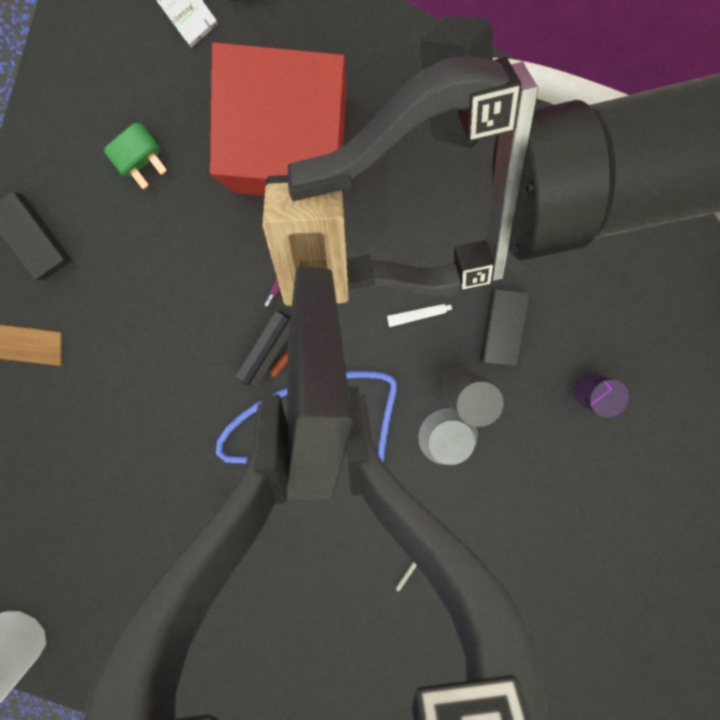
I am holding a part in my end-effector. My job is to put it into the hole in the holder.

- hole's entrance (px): [310, 267]
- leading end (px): [309, 307]
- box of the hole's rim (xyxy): [287, 235, 330, 294]
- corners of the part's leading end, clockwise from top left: [295, 264], [333, 268], [320, 343], [287, 341]
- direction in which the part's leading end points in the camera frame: [-0.12, -0.66, 0.75]
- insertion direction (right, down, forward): [-0.06, -0.87, 0.49]
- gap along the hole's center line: 27.8 mm
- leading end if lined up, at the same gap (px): [310, 319]
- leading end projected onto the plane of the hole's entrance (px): [309, 254]
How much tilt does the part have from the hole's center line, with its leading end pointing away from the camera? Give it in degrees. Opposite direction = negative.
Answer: +19
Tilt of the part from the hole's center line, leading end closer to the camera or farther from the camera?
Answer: farther
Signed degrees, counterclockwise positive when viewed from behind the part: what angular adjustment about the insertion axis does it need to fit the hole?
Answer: +14
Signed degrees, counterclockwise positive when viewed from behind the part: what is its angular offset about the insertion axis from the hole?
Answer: -14
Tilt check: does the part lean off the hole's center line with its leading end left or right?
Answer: left
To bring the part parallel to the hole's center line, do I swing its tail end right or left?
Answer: left
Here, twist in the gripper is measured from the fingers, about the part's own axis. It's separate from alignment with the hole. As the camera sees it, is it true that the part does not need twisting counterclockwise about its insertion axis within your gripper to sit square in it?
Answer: No
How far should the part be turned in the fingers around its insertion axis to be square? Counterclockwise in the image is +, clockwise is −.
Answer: 14°
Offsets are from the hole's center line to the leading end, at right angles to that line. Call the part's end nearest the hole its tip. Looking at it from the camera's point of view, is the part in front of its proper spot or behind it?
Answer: front
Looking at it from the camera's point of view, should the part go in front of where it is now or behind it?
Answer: behind
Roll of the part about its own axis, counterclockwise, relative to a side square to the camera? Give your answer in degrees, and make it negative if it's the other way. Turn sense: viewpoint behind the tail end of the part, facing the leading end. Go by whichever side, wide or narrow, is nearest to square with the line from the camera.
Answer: -9
